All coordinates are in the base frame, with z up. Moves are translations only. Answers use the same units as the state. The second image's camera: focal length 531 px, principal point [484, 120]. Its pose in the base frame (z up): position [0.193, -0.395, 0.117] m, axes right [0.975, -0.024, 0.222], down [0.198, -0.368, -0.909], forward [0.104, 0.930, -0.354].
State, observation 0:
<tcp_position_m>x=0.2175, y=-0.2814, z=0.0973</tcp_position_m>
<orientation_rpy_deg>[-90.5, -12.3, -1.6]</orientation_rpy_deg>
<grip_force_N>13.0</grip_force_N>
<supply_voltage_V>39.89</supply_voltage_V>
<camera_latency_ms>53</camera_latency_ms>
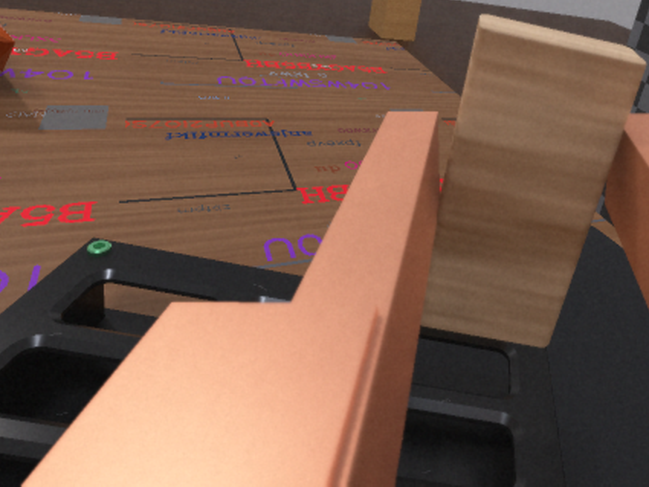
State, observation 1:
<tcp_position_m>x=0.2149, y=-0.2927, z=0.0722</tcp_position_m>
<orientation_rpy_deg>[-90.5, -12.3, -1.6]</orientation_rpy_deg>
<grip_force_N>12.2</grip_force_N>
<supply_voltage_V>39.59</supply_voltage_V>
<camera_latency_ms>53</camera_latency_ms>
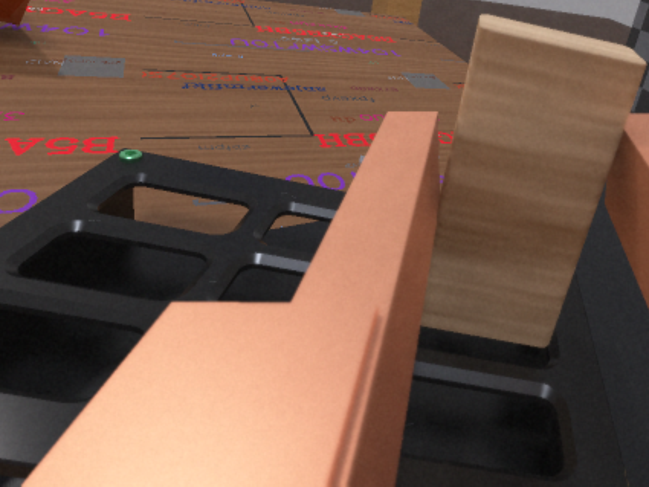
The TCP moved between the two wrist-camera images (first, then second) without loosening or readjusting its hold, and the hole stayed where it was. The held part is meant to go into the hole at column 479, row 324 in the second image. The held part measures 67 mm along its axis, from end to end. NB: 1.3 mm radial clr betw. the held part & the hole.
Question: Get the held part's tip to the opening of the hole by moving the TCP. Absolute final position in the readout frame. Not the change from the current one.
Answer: x=0.2149, y=-0.2929, z=0.0694

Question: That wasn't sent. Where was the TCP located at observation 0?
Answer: x=0.2175, y=-0.2814, z=0.0973
